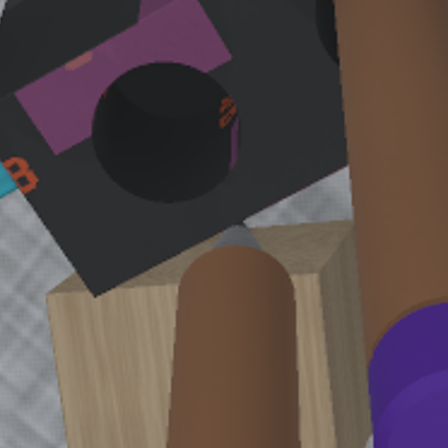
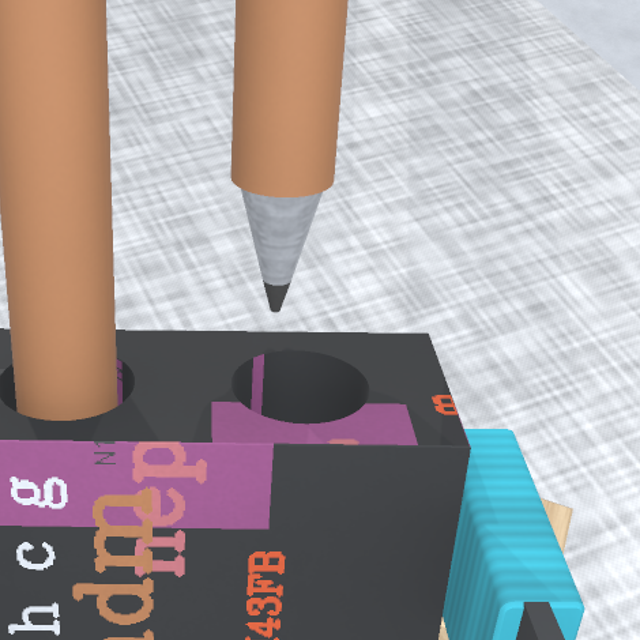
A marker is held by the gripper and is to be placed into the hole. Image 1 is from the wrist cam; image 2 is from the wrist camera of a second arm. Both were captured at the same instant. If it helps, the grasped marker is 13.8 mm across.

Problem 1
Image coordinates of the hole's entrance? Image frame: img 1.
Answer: (166, 133)
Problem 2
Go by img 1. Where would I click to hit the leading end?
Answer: (237, 223)
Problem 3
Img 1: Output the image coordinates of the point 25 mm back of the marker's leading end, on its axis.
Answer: (236, 319)
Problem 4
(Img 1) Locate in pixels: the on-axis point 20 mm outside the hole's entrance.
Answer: (159, 203)
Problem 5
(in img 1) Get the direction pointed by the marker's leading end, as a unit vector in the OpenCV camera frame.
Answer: [-0.01, -0.56, 0.83]
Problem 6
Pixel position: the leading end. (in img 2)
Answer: (275, 310)
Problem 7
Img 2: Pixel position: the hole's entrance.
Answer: (300, 385)
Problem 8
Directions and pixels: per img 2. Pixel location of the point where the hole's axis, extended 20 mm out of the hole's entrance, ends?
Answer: (309, 250)
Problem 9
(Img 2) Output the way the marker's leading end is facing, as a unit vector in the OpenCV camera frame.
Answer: [0.00, 0.86, 0.51]
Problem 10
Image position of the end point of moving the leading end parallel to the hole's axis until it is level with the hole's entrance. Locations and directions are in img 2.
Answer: (273, 337)
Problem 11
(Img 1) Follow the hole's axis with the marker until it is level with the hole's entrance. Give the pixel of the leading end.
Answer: (238, 207)
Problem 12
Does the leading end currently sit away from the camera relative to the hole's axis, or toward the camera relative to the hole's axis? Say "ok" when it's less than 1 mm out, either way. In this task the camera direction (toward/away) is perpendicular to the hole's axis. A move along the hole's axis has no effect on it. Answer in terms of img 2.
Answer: Away
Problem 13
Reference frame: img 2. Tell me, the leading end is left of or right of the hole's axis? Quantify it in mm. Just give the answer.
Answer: 4.1 mm left
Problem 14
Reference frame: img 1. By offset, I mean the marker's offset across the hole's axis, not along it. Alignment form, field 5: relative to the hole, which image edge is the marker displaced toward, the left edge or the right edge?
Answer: Right edge
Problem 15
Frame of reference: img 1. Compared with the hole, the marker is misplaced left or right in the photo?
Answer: Right
